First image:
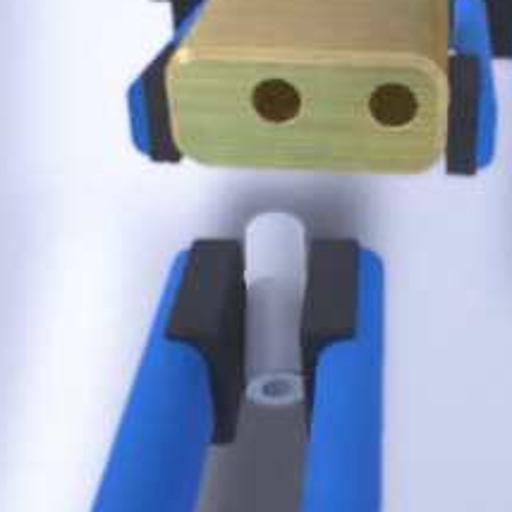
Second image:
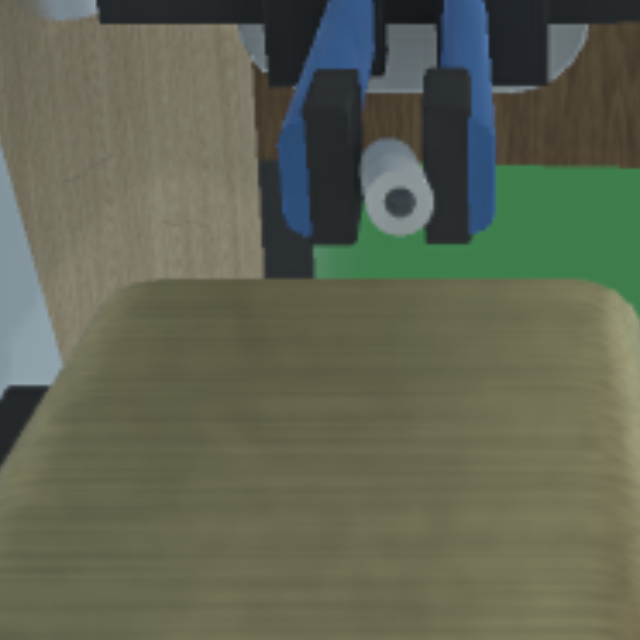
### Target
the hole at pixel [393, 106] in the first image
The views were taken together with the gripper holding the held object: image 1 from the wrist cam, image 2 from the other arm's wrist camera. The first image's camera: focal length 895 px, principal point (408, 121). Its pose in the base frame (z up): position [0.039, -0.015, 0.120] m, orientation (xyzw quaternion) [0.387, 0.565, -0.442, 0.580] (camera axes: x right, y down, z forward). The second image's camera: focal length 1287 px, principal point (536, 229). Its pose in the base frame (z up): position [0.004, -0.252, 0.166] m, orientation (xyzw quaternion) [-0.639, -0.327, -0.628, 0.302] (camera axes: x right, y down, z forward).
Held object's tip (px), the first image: (275, 231)
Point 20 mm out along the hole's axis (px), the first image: (386, 166)
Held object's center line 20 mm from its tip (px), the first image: (277, 353)
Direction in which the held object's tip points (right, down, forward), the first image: [-0.12, -0.68, 0.73]
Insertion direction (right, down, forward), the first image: [0.04, -0.49, 0.87]
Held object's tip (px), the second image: (400, 202)
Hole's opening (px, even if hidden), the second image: (205, 361)
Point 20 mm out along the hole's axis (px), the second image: (247, 261)
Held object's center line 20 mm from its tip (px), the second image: (390, 173)
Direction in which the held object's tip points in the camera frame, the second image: [0.17, 0.22, -0.96]
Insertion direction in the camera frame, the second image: [0.00, 0.44, -0.90]
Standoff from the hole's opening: 37 mm
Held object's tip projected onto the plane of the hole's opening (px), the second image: (363, 369)
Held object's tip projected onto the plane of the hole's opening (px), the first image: (310, 108)
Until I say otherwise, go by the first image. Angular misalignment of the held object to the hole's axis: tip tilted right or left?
Left
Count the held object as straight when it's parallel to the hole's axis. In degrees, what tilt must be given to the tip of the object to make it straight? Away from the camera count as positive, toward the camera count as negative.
+12°
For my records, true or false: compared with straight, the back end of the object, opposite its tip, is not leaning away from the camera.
False
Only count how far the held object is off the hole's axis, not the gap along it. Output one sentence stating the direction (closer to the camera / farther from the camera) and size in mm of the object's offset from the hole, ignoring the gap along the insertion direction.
The object is 4 mm farther from the camera.
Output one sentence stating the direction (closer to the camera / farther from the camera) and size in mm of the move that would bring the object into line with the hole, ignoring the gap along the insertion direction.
Move it 4 mm closer to the camera.
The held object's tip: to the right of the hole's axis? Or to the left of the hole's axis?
Left
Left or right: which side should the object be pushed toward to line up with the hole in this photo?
right
